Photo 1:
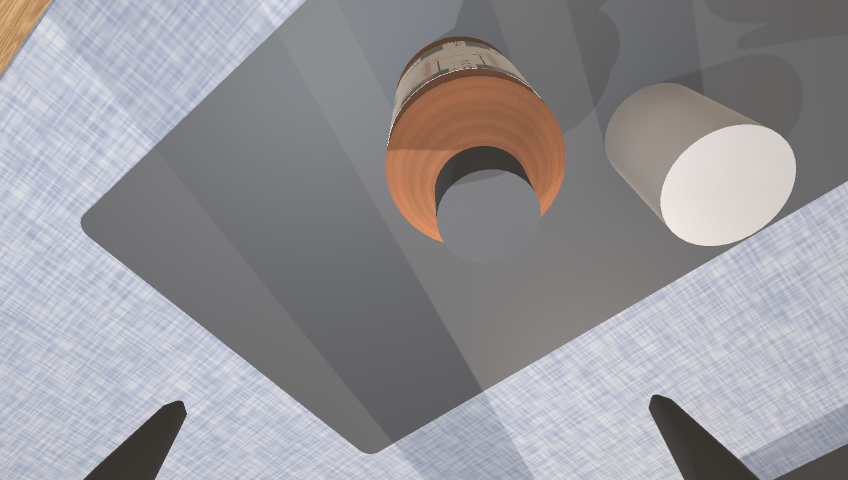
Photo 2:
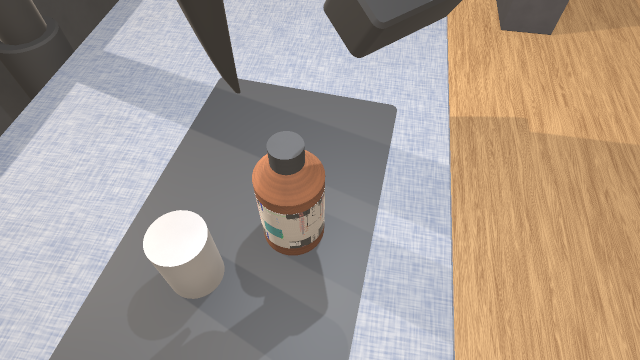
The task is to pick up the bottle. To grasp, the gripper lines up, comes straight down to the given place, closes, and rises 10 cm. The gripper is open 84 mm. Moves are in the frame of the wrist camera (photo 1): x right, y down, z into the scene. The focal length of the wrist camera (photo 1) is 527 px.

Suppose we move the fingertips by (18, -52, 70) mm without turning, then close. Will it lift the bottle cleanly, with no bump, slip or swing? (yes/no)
yes
